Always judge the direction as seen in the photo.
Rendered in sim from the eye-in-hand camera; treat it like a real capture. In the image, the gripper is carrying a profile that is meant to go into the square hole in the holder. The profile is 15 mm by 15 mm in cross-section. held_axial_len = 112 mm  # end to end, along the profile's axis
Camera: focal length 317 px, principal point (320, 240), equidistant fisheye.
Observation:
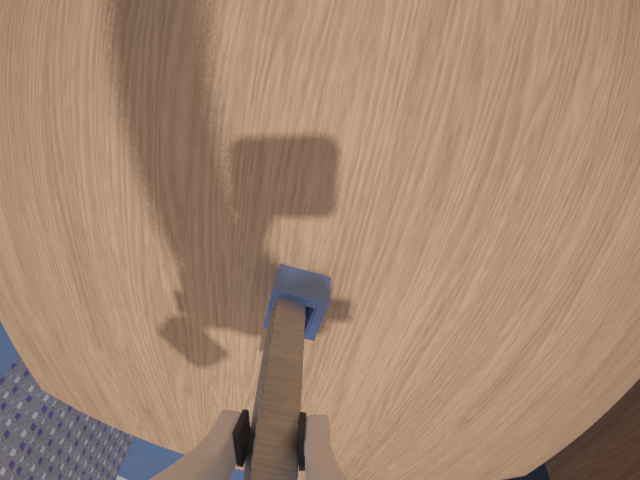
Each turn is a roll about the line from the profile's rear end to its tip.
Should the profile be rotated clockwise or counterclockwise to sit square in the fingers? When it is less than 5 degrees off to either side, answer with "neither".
counterclockwise
